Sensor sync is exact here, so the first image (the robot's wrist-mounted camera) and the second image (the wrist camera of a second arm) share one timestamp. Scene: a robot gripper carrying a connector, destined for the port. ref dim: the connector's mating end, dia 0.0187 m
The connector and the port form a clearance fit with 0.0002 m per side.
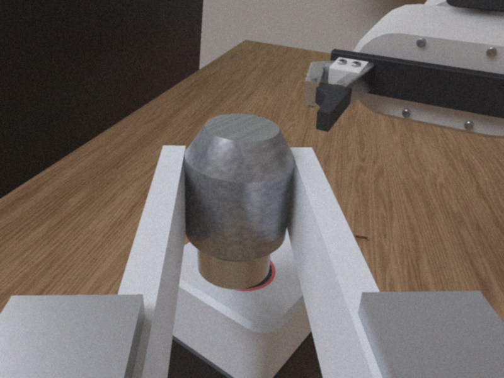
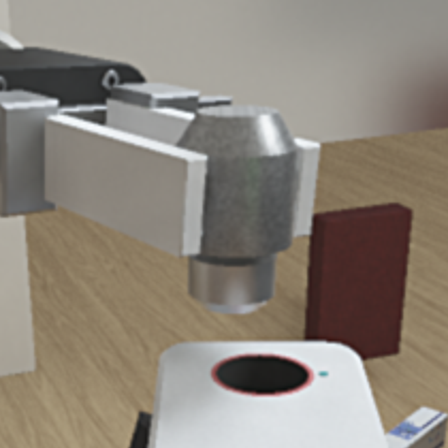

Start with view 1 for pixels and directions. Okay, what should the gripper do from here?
Tilt the connector's top 2° to the right, pivoting on its lower end. Shift the connector 2.1 mm to the right and 15.4 mm away from the viewer. Then guide it straight in.
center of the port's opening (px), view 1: (241, 267)
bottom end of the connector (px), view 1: (232, 272)
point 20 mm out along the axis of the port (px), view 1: (248, 211)
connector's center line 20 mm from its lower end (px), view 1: (237, 208)
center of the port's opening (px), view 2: (262, 373)
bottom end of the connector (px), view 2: (230, 303)
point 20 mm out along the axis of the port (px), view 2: (265, 283)
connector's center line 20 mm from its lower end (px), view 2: (233, 213)
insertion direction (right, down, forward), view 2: [0.05, 0.91, 0.42]
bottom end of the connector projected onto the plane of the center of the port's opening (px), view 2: (229, 346)
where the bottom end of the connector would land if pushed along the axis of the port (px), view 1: (229, 301)

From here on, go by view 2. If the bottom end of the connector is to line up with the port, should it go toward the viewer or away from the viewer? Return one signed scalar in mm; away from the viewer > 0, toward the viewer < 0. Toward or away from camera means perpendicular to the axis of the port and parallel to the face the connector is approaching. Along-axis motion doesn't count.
-13.9

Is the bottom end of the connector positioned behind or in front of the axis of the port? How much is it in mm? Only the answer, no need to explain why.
13.9 mm behind

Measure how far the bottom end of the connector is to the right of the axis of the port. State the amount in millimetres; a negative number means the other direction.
-7.0

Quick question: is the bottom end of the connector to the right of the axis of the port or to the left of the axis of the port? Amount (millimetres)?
7.0 mm left
